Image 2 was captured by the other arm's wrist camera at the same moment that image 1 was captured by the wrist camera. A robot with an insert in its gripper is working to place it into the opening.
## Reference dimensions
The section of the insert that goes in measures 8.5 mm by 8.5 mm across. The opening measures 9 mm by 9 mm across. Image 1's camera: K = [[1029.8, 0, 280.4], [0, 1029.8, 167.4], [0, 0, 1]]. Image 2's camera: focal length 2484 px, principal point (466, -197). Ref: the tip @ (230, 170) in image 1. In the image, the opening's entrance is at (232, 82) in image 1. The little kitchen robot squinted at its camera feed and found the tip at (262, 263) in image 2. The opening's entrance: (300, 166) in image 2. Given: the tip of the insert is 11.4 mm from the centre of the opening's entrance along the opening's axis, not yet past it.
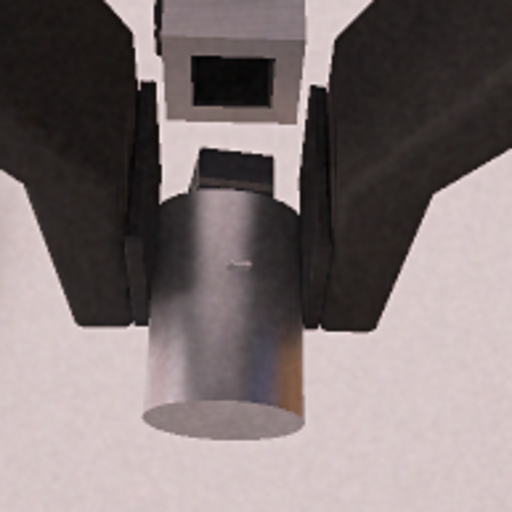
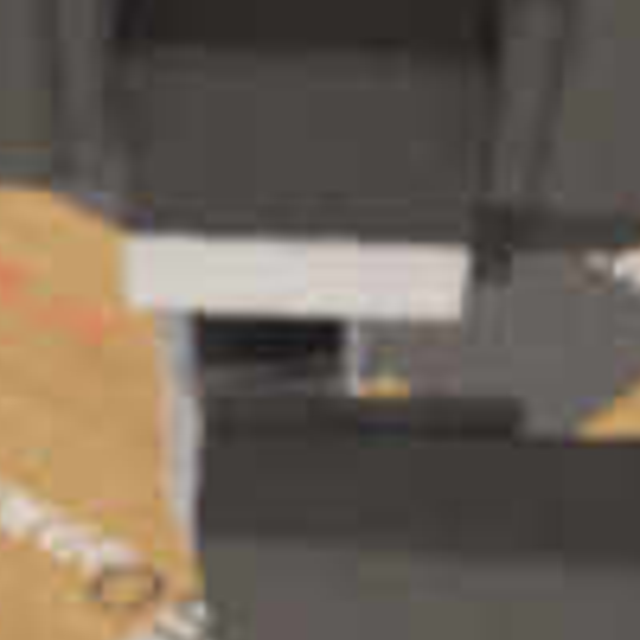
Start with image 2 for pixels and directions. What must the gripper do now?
Turn the insert 9.6° counterclockwise, as seen from its tail end. Shift the insert 1.8 mm right. Then push it straight in.

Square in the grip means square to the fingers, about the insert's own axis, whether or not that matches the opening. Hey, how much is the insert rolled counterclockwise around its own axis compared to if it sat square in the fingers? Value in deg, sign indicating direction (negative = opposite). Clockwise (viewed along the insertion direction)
-9.6
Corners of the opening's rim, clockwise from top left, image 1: (194, 57), (271, 60), (268, 106), (195, 103)
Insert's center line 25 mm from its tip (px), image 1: (225, 376)
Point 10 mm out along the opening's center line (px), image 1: (230, 151)
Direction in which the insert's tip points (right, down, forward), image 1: [0.00, -0.84, 0.55]
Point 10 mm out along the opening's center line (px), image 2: (296, 254)
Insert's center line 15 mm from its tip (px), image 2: (259, 376)
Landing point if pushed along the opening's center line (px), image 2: (265, 164)
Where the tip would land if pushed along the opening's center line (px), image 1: (232, 92)
